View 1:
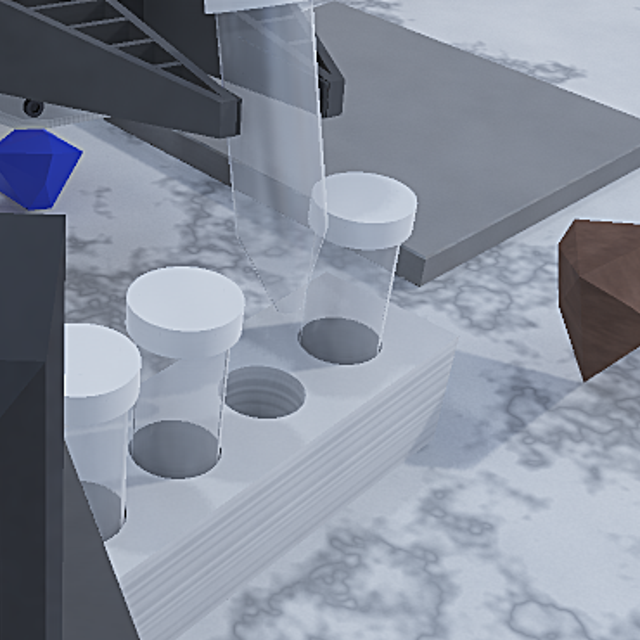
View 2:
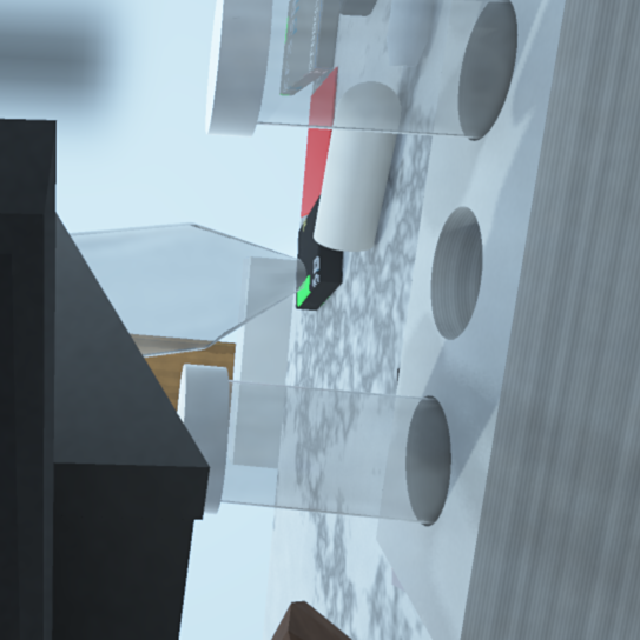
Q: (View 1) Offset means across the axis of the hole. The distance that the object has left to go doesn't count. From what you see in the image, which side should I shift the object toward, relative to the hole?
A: The left
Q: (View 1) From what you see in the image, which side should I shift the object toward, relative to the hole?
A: The left
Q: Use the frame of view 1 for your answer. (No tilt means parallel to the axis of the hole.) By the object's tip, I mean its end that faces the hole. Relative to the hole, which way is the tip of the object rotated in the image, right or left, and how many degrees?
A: Right, 12 degrees
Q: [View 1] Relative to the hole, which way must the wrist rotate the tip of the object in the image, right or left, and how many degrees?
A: Left, 12 degrees
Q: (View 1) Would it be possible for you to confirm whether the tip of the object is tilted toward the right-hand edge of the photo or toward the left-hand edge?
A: It is tilted toward the right-hand edge.
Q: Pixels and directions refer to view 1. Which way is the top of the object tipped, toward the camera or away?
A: away
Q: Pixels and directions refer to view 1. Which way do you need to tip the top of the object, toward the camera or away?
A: toward
